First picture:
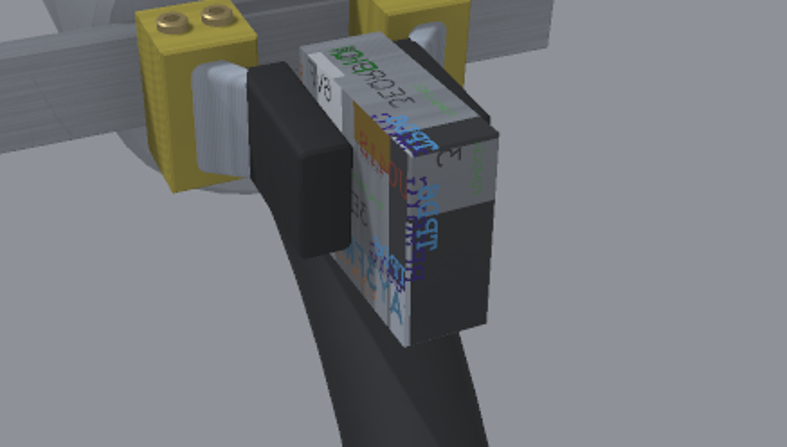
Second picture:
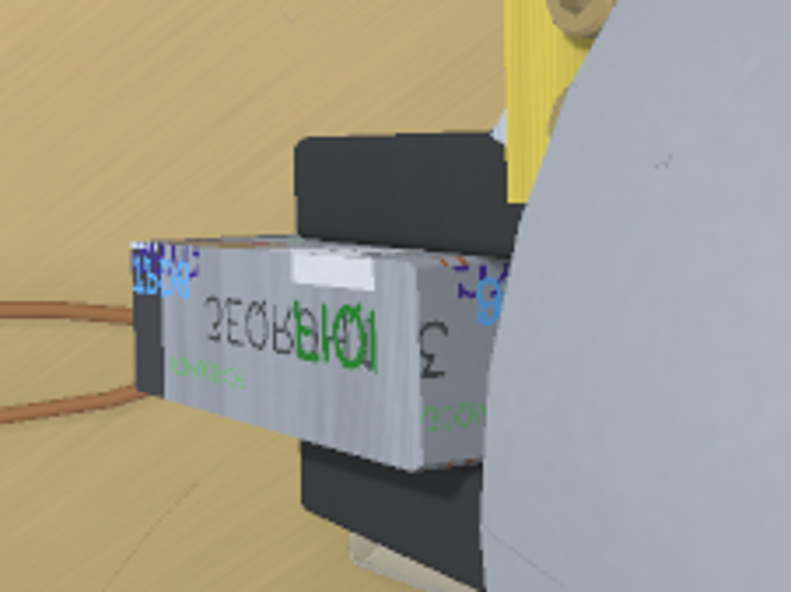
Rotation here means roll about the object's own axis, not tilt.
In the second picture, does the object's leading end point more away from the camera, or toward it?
Away

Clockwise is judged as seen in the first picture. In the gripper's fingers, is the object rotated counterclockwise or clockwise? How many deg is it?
0.0°

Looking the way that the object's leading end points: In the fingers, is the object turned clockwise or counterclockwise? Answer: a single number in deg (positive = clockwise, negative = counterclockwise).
0.0
